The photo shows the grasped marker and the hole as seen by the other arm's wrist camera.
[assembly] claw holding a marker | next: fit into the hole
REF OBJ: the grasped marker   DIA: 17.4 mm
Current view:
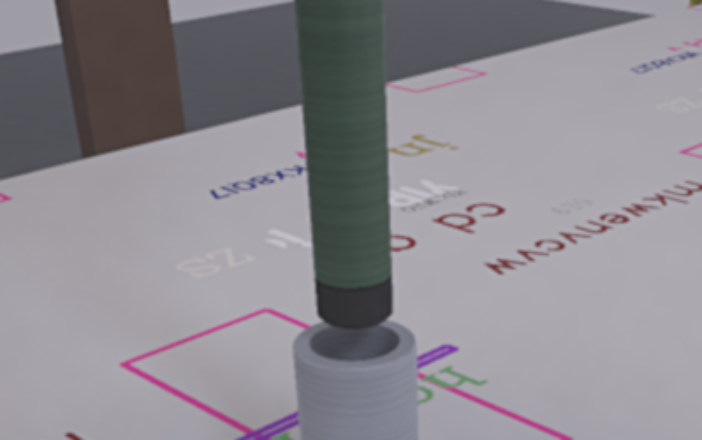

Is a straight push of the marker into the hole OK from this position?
Yes. It's lined up and straight, so guide it straight in.
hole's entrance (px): [354, 341]
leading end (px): [355, 314]
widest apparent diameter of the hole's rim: 91 px
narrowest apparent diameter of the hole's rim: 39 px
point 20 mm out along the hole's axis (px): [350, 257]
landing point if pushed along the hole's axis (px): [356, 341]
